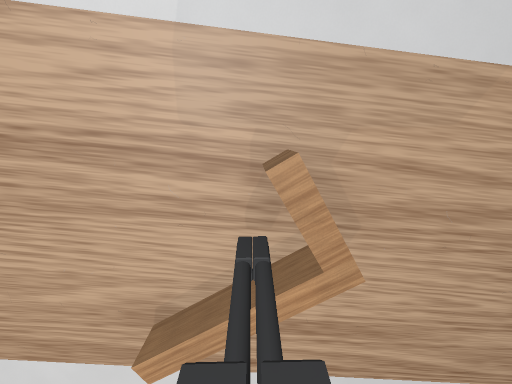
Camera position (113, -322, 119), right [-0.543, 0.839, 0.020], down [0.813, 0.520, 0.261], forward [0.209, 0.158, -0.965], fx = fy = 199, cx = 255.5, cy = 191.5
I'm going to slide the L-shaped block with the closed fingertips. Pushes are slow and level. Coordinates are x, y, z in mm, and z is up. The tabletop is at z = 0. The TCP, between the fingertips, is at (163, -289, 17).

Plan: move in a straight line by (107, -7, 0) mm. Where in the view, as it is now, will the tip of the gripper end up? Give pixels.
(159, 360)

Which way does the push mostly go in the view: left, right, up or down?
down

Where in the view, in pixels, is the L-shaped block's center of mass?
(259, 279)

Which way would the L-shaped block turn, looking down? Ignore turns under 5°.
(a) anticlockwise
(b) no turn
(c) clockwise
a

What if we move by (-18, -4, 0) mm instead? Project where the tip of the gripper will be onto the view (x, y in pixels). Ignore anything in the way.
(265, 218)
